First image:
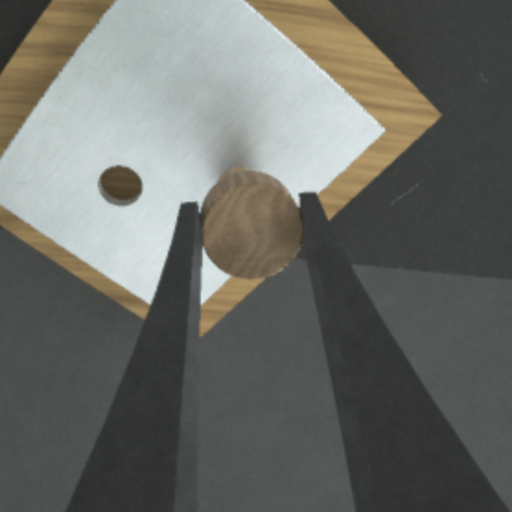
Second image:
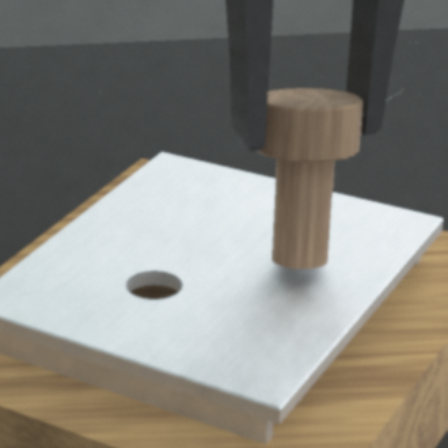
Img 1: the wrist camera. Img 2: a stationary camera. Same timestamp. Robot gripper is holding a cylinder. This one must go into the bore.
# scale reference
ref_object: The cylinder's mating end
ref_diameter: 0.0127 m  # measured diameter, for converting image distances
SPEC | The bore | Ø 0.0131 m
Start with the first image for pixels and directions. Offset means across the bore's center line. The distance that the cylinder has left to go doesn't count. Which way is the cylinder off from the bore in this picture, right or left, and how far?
Right, 33 mm
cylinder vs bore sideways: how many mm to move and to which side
33 mm, left
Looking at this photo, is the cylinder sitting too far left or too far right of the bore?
It's sitting too far right.
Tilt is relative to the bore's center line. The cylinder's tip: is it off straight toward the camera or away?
Away, by 12°.
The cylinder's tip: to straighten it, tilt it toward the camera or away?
Toward, by 12°.
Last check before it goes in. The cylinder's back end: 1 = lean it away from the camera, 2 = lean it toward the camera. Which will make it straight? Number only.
1
